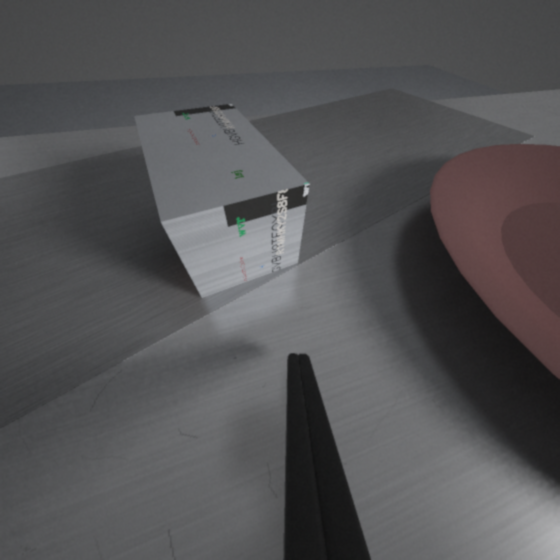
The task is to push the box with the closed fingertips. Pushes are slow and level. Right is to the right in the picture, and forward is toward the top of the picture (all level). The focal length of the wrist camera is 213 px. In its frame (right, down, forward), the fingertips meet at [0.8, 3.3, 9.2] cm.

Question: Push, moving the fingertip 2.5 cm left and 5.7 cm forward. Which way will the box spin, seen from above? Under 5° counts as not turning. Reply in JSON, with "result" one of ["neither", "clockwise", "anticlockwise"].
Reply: {"result": "neither"}

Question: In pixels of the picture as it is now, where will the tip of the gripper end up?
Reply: [249, 256]

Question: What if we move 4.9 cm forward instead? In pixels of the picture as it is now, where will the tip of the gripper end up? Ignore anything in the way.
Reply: [293, 267]

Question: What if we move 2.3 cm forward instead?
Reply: [295, 309]

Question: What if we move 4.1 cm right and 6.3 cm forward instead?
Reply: [360, 250]
